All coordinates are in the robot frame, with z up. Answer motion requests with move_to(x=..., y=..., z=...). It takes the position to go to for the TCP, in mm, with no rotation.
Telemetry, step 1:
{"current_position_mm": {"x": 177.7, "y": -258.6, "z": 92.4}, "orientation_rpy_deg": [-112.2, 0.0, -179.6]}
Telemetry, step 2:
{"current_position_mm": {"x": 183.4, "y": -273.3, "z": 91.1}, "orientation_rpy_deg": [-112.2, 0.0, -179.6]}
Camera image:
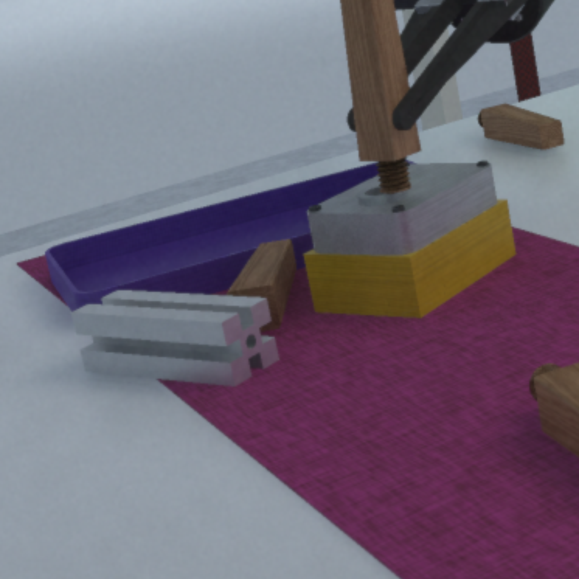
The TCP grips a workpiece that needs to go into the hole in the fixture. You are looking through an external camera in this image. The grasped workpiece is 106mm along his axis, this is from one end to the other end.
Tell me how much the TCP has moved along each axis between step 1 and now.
{"x": 5.7, "y": -14.7, "z": -1.3}

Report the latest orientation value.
[-112.2, 0.0, -179.6]
